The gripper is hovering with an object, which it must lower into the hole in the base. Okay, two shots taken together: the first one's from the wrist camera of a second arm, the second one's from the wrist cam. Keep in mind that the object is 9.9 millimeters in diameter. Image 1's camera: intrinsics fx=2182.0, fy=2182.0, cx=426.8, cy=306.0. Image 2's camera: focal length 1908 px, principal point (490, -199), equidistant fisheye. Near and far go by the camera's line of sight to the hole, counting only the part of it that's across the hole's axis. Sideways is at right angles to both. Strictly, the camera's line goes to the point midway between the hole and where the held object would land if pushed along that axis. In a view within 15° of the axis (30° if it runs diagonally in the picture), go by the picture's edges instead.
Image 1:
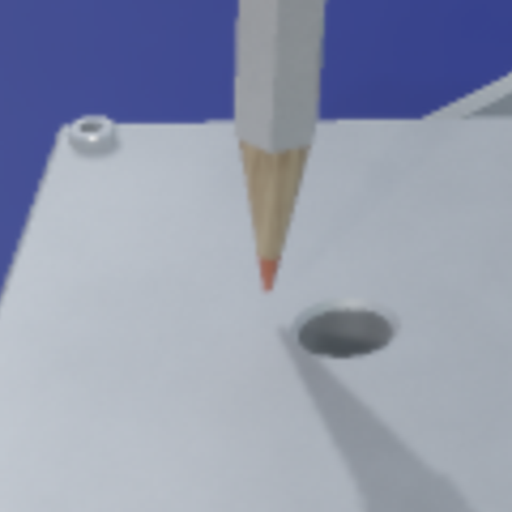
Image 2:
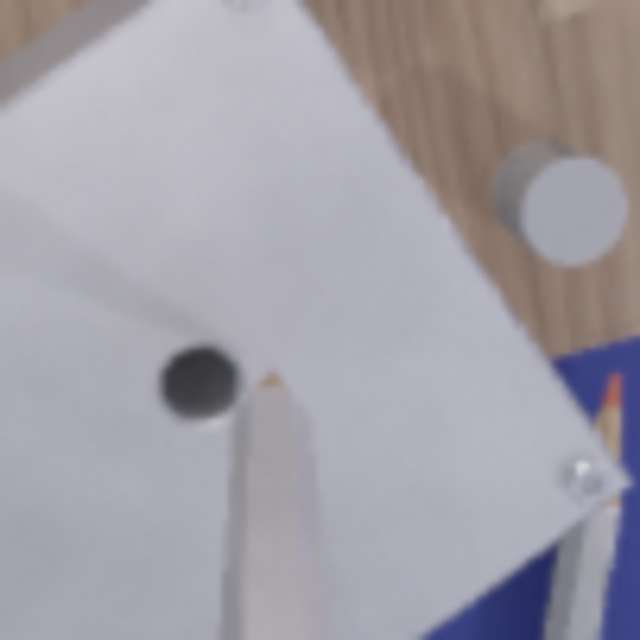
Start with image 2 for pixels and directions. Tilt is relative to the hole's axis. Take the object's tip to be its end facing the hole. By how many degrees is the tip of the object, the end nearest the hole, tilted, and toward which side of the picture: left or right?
8° to the right
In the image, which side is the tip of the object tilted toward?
Right
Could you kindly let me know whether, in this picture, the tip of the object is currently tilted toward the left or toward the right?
The tip is tilted toward the right.
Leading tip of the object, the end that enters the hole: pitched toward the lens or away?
Away
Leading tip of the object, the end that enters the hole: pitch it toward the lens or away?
Toward the lens
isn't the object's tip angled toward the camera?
no
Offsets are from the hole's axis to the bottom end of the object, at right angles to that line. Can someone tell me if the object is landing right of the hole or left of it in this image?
It's landing right of it.
